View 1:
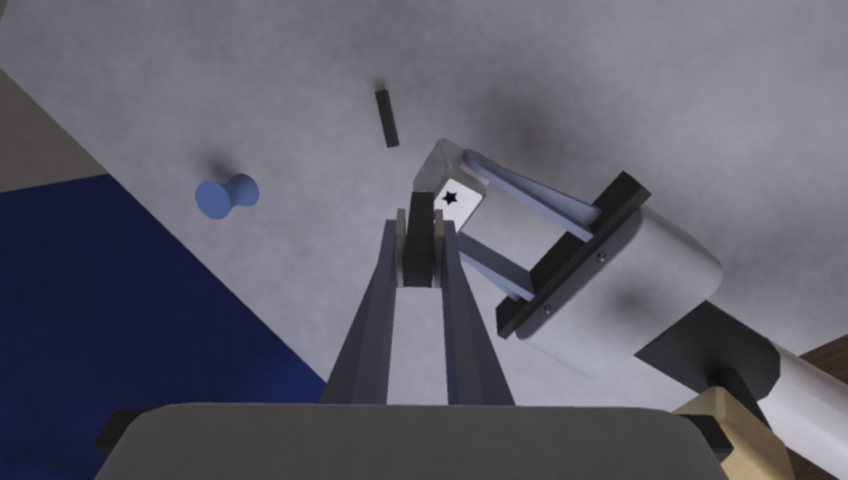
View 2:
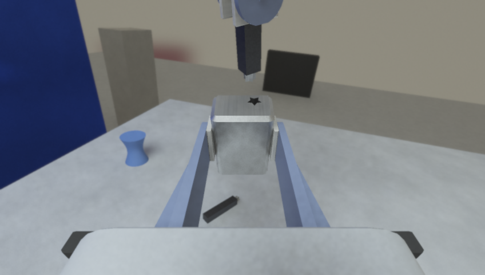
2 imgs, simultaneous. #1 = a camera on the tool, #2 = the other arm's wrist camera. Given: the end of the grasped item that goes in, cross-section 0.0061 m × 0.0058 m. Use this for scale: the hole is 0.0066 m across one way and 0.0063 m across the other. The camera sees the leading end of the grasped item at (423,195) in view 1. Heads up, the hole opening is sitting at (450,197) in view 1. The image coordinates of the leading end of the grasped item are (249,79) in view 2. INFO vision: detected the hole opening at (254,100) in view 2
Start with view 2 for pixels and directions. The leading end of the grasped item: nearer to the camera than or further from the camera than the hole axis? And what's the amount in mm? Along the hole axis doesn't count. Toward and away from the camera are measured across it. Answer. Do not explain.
further, 11.0 mm
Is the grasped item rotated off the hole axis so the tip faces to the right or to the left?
right
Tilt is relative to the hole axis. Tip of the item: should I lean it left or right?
Left.
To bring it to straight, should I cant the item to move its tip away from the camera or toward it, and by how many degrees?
Tip away from the camera, 2°
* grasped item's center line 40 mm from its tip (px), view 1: (418,260)
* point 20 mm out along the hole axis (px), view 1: (454,223)
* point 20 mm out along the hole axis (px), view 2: (256,61)
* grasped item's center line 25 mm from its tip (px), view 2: (248,26)
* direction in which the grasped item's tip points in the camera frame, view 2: [0.05, 0.72, 0.69]
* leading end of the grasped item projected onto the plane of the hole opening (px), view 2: (249,88)
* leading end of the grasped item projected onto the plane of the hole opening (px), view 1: (423,189)
